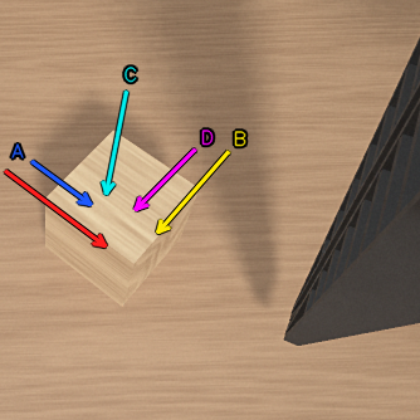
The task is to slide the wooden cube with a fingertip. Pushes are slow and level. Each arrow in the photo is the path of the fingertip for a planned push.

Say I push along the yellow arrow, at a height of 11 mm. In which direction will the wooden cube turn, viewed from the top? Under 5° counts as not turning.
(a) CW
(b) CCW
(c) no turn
a
